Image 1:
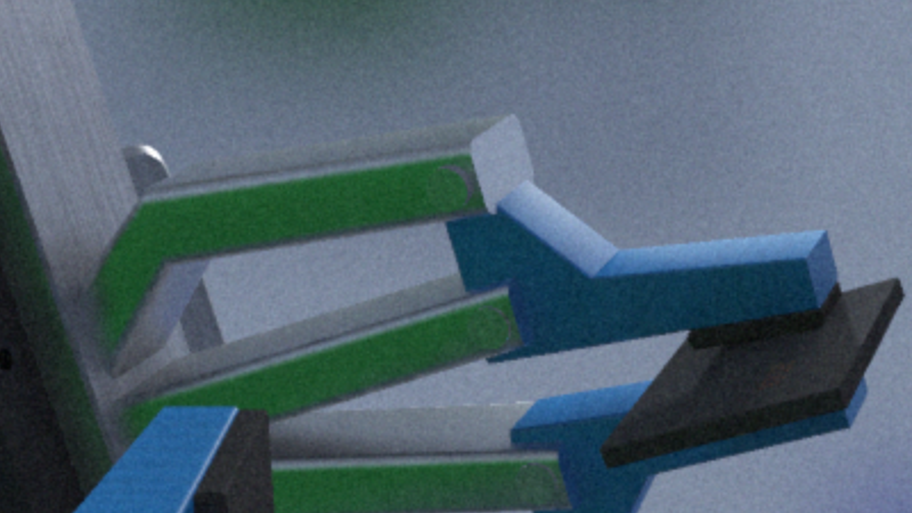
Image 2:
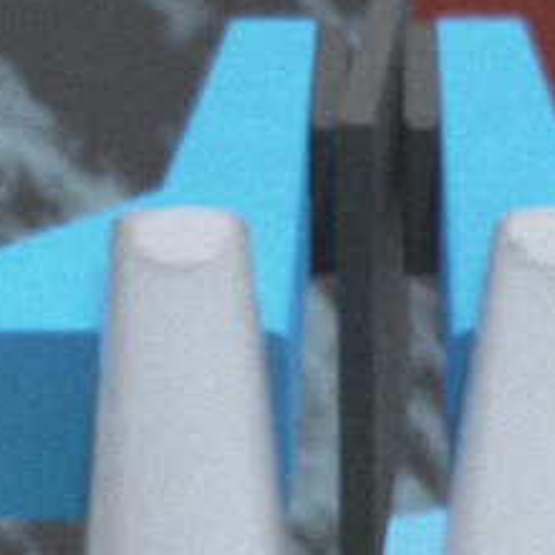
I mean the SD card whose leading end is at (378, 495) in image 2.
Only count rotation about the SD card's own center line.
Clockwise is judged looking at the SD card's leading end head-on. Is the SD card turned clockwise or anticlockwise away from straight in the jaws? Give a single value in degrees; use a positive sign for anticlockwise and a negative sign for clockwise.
+5
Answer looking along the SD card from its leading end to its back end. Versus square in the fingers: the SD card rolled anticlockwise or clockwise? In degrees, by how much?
anticlockwise, 5°
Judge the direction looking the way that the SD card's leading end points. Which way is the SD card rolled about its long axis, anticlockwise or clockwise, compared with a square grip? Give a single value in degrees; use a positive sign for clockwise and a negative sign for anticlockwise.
+5
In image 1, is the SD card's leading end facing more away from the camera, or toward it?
toward
